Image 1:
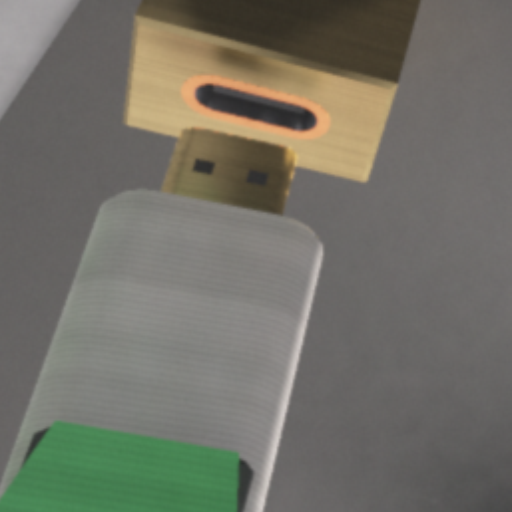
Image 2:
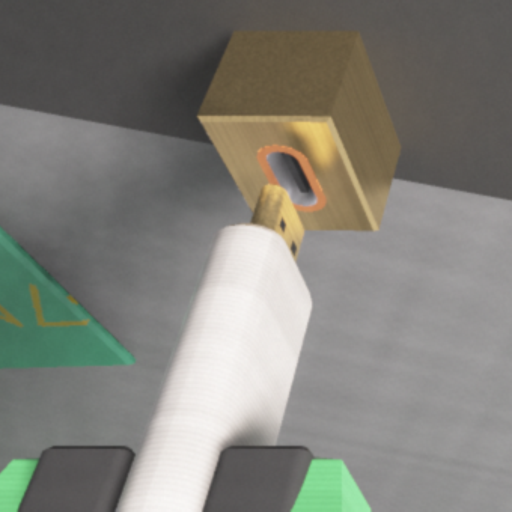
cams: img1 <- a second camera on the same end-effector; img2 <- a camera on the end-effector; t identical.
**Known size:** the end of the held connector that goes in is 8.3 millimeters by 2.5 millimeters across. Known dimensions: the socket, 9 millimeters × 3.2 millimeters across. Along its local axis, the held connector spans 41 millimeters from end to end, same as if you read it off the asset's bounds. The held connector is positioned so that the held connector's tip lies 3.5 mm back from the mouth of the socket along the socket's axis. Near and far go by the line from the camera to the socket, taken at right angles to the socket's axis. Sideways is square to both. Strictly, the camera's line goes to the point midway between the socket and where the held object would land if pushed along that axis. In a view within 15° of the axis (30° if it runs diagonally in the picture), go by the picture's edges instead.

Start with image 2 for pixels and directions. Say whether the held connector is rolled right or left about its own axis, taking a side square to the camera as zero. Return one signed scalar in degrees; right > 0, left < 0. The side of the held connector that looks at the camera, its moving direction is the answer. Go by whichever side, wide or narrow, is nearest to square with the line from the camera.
-26
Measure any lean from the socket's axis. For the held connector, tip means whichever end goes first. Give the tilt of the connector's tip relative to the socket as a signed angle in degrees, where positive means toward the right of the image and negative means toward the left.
-2°
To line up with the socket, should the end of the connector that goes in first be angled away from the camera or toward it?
toward
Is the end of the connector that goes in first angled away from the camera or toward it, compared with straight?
away
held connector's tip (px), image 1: (239, 143)
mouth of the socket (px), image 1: (256, 107)
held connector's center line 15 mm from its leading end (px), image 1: (185, 328)
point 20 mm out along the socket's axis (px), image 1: (172, 340)
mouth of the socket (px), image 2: (292, 179)
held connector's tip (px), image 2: (283, 209)
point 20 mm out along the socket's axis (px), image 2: (229, 361)
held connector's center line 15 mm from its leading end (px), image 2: (242, 343)
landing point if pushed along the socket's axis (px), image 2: (293, 180)
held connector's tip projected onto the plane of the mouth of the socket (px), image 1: (253, 106)
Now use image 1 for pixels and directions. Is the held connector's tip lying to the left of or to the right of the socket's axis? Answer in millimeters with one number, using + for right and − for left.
-0.2
